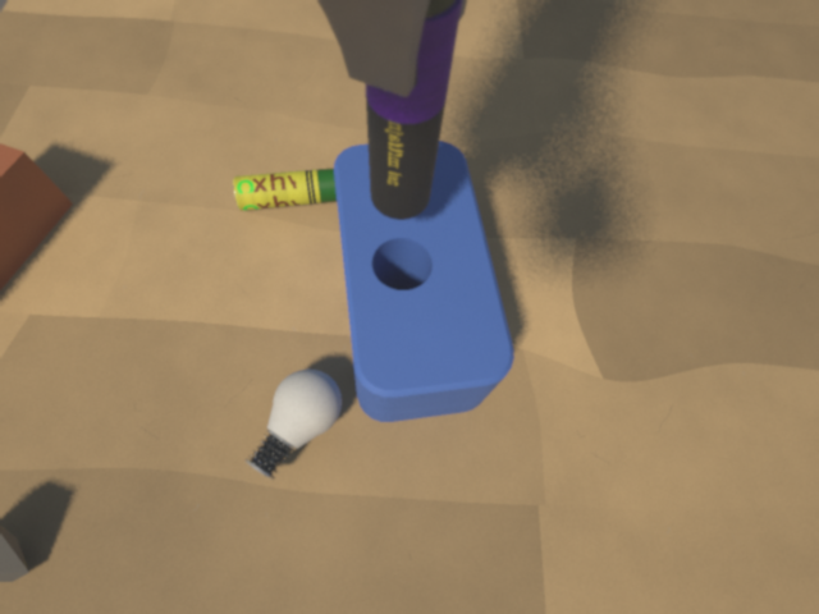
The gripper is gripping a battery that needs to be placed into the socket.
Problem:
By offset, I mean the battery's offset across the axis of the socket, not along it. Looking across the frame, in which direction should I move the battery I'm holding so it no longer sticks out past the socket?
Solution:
To the right.

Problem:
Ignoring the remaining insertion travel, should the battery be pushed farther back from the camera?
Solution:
No.

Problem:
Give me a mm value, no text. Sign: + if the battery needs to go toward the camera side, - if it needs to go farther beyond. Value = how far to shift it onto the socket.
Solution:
14

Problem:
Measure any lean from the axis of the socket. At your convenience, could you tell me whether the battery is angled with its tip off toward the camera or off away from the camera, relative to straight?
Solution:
Away

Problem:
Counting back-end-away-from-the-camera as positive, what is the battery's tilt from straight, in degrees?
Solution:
-4.8 degrees
